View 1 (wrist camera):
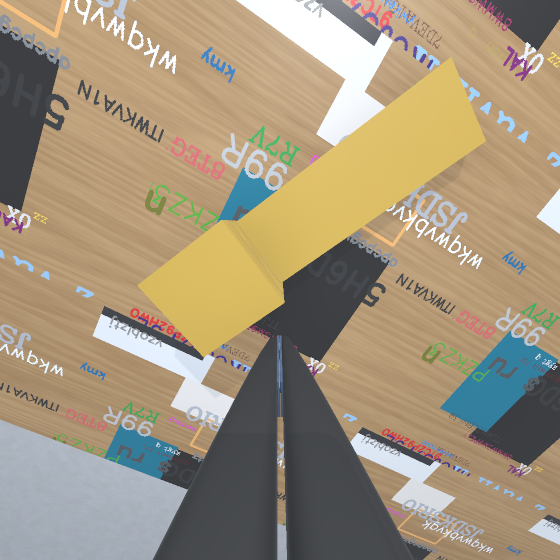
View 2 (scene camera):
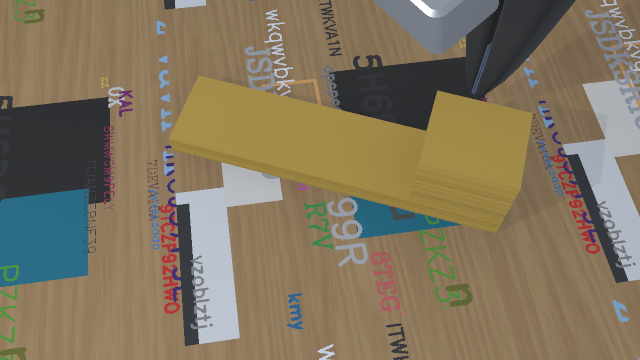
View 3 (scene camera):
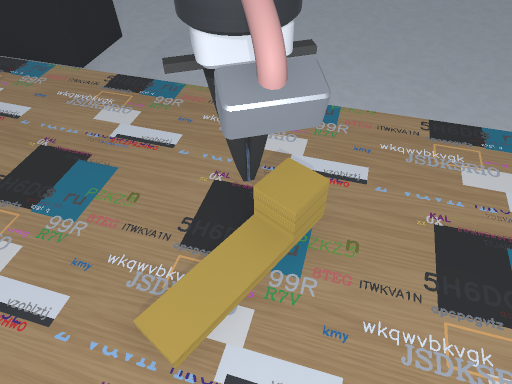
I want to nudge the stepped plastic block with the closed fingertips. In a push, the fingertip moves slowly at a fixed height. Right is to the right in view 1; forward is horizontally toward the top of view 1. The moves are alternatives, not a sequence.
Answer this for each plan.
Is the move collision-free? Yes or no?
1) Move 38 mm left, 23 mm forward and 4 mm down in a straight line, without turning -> No
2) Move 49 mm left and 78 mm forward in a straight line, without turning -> No
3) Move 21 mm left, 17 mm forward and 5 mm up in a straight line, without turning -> No
